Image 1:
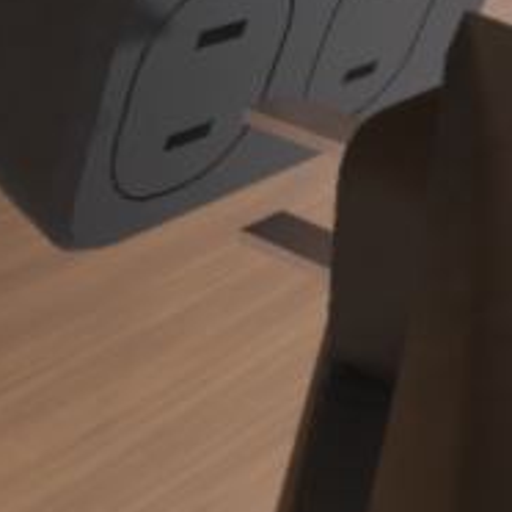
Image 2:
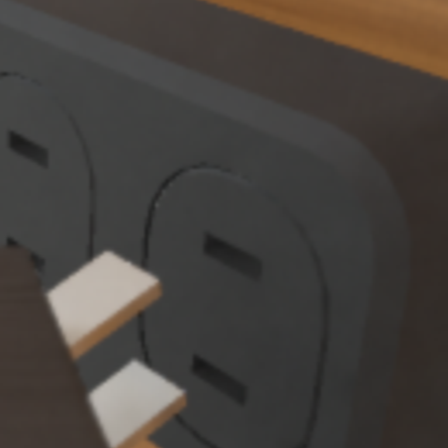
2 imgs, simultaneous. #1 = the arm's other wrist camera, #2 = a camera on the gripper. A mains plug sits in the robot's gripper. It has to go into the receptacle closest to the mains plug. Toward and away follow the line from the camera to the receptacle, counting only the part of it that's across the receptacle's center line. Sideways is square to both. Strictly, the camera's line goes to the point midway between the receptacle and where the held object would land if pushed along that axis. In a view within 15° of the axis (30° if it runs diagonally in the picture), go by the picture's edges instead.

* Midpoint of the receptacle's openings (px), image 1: (204, 86)
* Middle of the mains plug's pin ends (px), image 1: (260, 166)
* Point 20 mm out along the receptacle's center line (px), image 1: (350, 204)
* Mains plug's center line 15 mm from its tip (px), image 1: (384, 216)
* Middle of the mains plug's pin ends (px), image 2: (150, 326)
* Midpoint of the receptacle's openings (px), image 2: (225, 319)
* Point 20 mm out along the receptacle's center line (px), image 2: (49, 386)
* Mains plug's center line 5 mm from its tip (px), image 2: (107, 359)
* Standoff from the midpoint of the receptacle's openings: 9.8 mm
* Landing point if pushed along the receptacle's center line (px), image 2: (233, 296)
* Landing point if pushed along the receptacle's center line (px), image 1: (192, 109)
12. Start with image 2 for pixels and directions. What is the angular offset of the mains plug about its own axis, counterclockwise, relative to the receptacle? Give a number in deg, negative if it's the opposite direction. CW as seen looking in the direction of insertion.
0.0
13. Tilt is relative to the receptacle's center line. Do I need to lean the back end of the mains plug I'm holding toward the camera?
Yes.
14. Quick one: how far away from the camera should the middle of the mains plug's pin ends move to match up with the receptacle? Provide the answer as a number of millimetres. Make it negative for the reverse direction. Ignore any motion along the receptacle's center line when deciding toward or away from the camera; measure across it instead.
2.3
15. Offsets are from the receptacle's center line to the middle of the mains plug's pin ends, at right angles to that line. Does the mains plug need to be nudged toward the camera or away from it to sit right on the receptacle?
Away from it
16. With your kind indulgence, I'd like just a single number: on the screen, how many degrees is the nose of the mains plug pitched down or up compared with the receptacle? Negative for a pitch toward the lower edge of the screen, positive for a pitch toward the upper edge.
+15.0°
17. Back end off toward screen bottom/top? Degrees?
Toward screen bottom, 15.0°
